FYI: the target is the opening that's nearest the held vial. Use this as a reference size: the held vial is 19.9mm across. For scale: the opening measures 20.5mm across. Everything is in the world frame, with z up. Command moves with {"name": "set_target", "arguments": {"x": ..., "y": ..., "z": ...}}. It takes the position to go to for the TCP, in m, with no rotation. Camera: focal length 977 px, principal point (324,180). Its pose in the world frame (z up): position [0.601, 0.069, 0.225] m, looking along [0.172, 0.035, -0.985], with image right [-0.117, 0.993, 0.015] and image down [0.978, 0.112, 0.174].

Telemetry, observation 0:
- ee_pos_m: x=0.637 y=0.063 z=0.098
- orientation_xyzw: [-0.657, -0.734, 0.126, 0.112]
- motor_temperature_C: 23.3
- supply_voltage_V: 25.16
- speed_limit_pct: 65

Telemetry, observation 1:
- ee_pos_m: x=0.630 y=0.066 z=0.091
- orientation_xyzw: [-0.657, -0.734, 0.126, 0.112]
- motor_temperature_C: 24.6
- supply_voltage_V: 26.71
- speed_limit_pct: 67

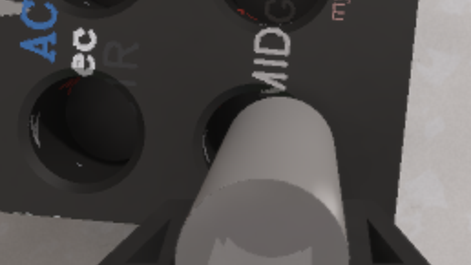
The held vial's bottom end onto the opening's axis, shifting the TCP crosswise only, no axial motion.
{"name": "set_target", "arguments": {"x": 0.631, "y": 0.061, "z": 0.091}}
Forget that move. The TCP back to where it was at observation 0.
{"name": "set_target", "arguments": {"x": 0.637, "y": 0.063, "z": 0.098}}
